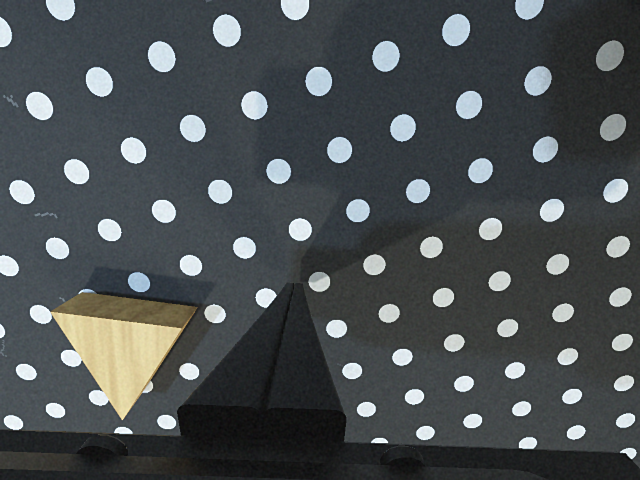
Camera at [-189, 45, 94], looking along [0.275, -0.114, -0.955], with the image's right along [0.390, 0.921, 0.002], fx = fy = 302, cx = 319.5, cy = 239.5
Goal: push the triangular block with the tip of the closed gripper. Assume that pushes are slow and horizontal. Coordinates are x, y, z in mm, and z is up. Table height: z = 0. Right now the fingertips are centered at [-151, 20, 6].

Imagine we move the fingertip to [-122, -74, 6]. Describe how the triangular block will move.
It slides along with almost no turn.
